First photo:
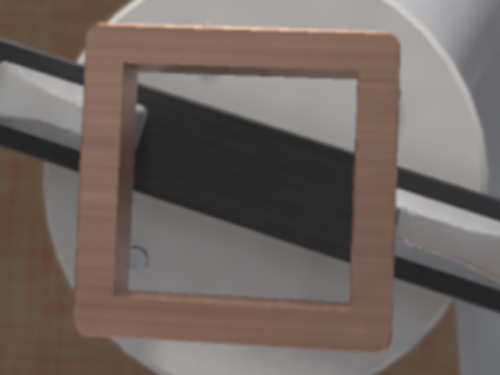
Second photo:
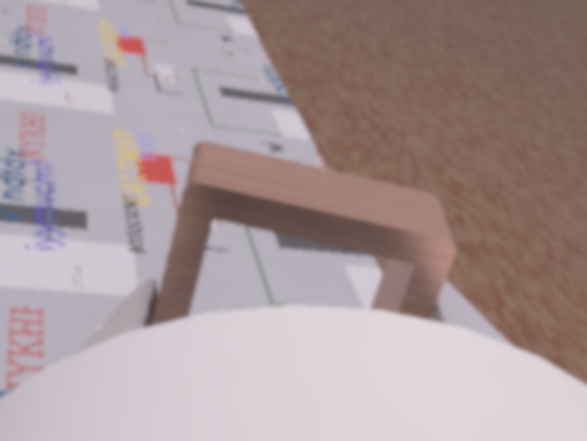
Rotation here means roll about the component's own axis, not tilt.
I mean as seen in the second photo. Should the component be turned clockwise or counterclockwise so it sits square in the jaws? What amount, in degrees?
Counterclockwise, 15.7 deg
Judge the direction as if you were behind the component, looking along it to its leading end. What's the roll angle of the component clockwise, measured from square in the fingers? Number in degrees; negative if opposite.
15.7
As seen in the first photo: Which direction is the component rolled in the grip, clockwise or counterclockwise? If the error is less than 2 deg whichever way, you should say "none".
Counterclockwise
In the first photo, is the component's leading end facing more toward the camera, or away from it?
Toward
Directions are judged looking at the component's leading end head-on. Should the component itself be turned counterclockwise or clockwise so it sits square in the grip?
Clockwise
